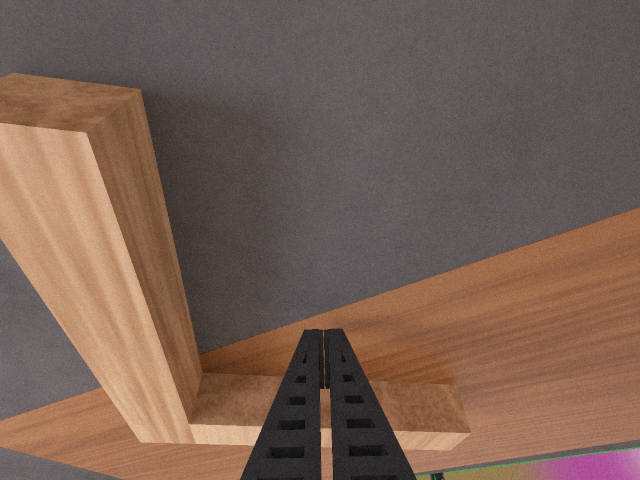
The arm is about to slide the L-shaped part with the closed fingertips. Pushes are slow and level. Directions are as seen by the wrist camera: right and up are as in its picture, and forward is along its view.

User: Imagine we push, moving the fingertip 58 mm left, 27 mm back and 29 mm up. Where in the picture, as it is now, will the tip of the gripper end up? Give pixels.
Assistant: [70, 239]

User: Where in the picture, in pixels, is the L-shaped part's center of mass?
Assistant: [244, 375]

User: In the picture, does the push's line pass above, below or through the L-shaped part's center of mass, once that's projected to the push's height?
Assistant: Above it

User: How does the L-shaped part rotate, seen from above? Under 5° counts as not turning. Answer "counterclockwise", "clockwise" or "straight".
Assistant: counterclockwise
